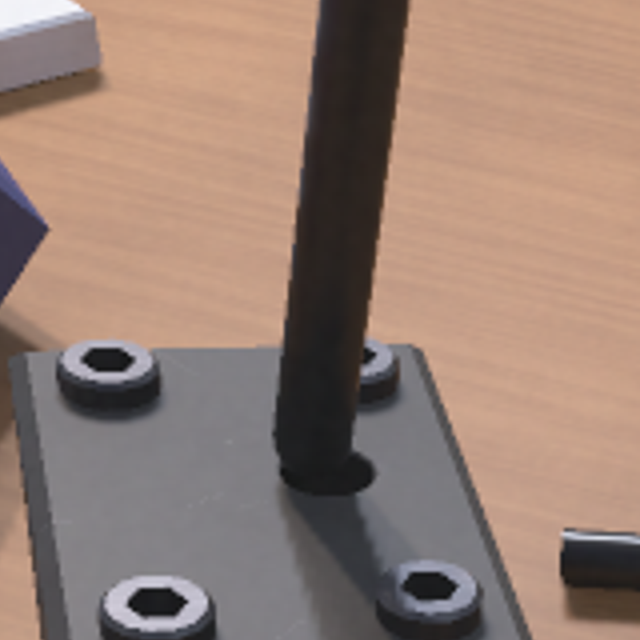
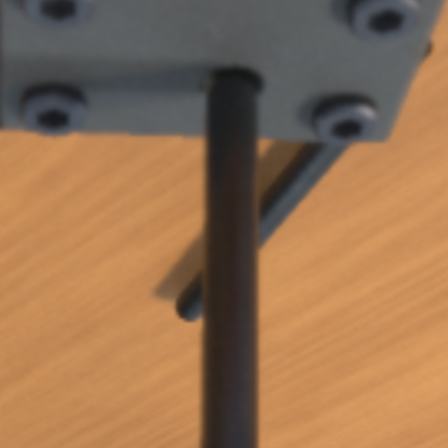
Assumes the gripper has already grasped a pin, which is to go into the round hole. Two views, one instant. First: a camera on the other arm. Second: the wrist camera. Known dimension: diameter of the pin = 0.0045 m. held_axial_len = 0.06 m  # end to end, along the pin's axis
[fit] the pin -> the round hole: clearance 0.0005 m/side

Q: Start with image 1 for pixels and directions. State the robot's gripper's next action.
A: Tilt the pin's back end 6.7 deg left, pivoting on its tip. Move the pin 1.1 mm right. Then push it straight in.
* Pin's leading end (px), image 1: (308, 470)
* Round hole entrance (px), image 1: (327, 470)
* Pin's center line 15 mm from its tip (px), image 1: (335, 245)
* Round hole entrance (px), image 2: (232, 86)
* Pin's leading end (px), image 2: (231, 80)
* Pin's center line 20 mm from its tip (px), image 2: (230, 296)
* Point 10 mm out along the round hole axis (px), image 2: (239, 183)
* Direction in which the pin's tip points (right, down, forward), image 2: [0.02, -0.91, 0.42]
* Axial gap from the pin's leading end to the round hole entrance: 0.2 mm
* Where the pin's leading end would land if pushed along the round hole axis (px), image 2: (231, 78)
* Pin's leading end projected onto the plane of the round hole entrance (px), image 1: (308, 473)
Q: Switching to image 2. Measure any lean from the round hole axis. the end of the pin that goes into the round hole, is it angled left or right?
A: right
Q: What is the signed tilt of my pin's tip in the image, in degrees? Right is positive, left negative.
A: 3.9°
